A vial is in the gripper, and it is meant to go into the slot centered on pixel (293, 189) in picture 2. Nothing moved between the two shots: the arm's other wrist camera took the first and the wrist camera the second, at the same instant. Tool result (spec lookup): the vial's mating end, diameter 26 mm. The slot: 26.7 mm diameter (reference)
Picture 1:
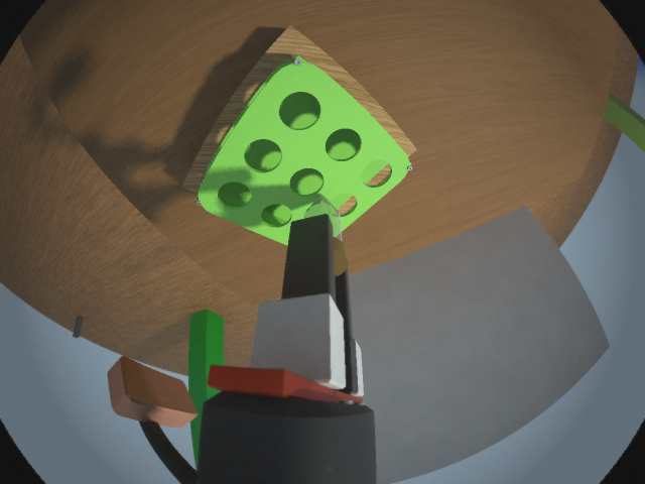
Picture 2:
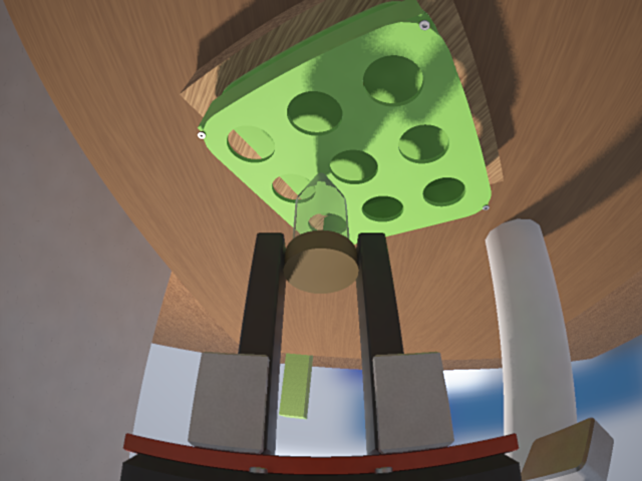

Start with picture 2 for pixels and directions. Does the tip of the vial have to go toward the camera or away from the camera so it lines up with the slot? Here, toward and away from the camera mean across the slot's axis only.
Away

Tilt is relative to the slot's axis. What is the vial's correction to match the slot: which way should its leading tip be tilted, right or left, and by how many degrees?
Right, 3 degrees

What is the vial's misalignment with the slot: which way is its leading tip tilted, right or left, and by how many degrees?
Left, 3 degrees

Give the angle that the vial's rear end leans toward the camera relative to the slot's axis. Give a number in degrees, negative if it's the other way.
11

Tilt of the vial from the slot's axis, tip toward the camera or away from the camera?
Away
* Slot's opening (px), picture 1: [342, 205]
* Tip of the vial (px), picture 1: [322, 198]
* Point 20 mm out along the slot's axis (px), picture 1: [348, 221]
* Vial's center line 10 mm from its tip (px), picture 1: [322, 206]
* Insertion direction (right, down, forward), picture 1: [-0.19, -0.74, 0.64]
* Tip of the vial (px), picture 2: [320, 177]
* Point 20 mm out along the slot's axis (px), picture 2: [288, 216]
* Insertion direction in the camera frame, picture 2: [0.08, -0.84, 0.54]
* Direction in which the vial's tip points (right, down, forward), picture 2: [0.00, -0.74, 0.68]
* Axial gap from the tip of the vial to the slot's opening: 2.3 mm
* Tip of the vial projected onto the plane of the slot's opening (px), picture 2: [321, 174]
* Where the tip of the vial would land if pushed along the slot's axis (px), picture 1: [321, 196]
